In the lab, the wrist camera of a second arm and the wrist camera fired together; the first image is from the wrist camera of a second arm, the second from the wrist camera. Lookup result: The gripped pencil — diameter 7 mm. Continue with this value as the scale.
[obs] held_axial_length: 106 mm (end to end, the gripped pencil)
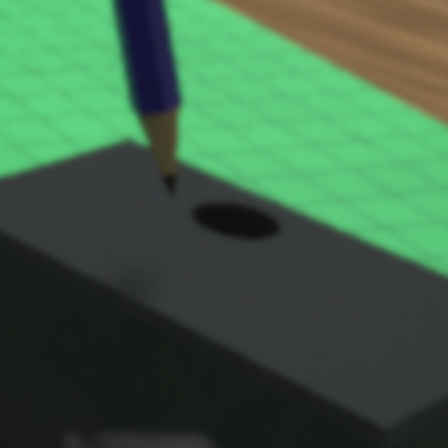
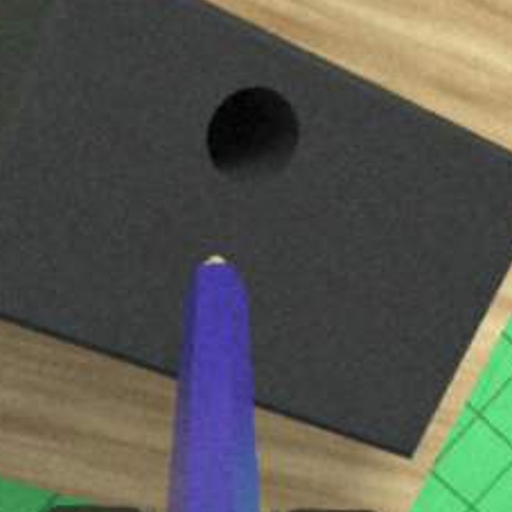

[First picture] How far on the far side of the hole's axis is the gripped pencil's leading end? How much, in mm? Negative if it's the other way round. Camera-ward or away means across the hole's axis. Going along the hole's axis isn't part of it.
-12.1

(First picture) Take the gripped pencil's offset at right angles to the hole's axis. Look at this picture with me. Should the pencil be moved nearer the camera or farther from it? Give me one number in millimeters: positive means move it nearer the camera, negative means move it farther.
-12.1 mm

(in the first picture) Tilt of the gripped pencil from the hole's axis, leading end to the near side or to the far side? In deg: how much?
3° to the near side

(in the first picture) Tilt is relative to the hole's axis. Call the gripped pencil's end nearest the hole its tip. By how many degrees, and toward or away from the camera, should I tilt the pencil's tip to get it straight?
3 degrees, away from the camera.

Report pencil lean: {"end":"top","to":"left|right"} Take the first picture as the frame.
{"end":"top","to":"left"}

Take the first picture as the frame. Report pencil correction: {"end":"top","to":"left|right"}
{"end":"top","to":"right"}

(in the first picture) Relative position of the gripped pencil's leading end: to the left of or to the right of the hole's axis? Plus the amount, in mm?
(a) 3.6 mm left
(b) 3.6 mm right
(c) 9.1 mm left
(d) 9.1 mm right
c

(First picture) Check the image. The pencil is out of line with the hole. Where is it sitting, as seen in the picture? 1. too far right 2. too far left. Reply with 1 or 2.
2
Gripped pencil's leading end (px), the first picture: (172, 194)
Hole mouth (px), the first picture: (235, 220)
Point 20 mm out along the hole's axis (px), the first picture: (262, 91)
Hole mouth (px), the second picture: (253, 136)
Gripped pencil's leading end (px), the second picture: (215, 257)
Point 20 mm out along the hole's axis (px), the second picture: (316, 171)
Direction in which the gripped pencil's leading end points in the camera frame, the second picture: [0.03, -0.35, 0.94]
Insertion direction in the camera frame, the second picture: [-0.31, -0.34, 0.89]
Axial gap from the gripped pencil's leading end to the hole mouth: 7.3 mm
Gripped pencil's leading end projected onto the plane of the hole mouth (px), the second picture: (197, 240)
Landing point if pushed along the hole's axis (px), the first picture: (163, 241)

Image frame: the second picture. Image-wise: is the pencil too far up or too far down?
Too far down
